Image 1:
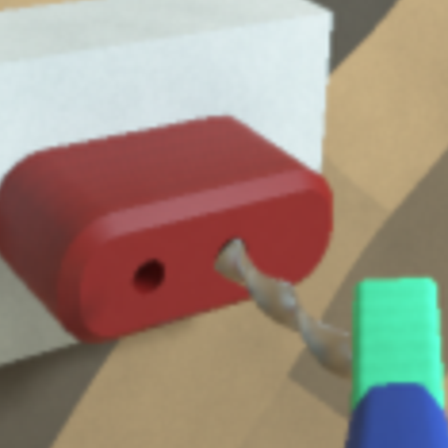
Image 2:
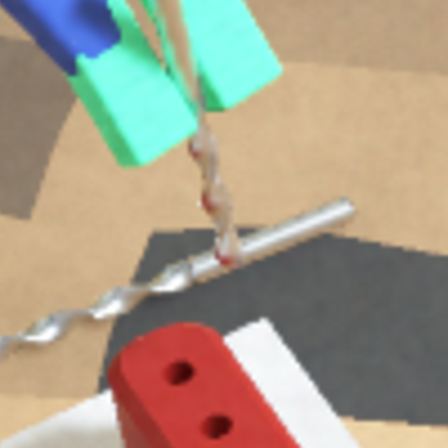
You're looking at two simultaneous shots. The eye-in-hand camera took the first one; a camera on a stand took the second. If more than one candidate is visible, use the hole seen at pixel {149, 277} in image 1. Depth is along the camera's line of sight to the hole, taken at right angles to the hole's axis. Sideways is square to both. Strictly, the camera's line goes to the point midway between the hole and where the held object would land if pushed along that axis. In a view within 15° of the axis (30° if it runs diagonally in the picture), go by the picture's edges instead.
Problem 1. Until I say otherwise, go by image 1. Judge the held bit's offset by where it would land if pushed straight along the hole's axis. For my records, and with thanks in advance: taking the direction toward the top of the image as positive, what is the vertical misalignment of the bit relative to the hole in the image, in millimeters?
+7.4 mm
